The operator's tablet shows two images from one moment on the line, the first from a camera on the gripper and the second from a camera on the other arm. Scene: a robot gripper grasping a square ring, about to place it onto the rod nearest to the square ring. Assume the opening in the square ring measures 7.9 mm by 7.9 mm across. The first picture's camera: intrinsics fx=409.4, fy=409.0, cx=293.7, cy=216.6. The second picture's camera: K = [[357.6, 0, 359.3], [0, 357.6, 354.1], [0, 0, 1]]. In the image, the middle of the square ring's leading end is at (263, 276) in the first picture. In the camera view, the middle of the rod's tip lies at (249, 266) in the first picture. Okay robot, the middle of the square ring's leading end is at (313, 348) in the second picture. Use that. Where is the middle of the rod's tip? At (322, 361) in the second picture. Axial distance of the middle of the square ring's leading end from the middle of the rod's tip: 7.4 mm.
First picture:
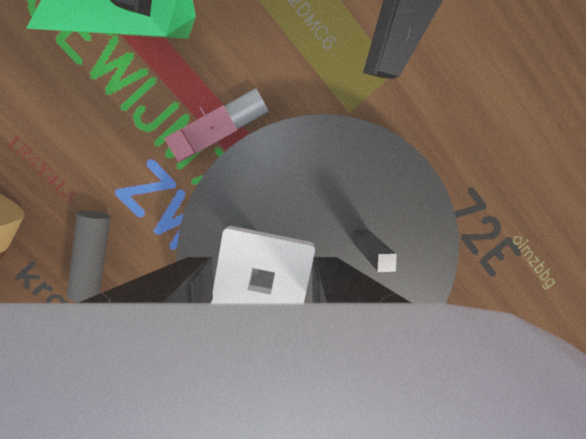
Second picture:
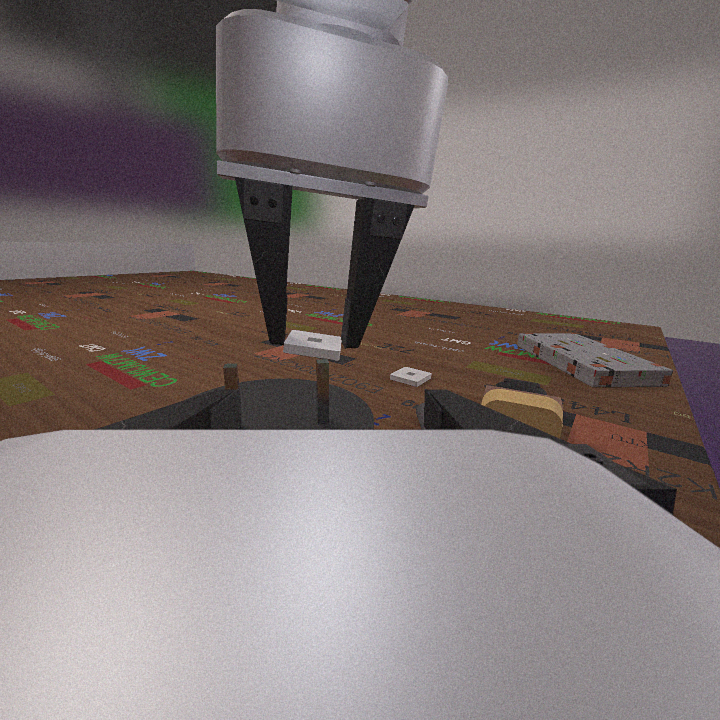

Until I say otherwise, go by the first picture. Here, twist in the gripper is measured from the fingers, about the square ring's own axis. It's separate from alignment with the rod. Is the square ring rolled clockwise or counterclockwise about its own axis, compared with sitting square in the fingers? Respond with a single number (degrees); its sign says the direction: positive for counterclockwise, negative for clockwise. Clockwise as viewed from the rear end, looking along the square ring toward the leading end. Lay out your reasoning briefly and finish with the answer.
Across its leading end, its midline runs from (219, 267) to (306, 284)
Square in the fingers, that would run from (219, 275) to (307, 276)
So it's rolled about 11° clockwise
So: -11
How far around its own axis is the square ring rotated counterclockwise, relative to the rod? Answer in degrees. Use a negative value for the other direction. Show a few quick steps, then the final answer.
Across its leading end, its midline runs from (219, 267) to (306, 284)
Matched to the rod, that would run from (219, 275) to (307, 276)
So it's rolled about 11° clockwise
So: -11
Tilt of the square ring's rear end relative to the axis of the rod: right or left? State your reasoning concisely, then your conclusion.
Leading end at (263, 276)
10 mm back along its center line: (259, 286)
If it were straight, that would be at (263, 286)
The difference has a component of 4.1 px left
At about 3.16 px/mm, that's 4.1 / 3.16 = 1.3 mm
Its rear end leans asin(1.3 / 10) = 7° that way, so its leading end points right
So: Left
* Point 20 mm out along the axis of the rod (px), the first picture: (247, 287)
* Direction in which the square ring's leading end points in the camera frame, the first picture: [0.04, -0.18, 0.98]
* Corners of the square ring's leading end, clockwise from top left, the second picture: (291, 338), (340, 345), (339, 361), (282, 352)
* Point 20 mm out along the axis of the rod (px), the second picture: (322, 327)
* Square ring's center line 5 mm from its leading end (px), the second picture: (314, 340)
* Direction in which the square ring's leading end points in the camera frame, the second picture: [-0.16, 0.94, 0.30]
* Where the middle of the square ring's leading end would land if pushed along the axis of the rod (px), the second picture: (313, 361)
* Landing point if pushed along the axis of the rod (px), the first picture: (262, 268)
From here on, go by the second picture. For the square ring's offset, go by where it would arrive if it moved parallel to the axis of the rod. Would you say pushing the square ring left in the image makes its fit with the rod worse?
Yes
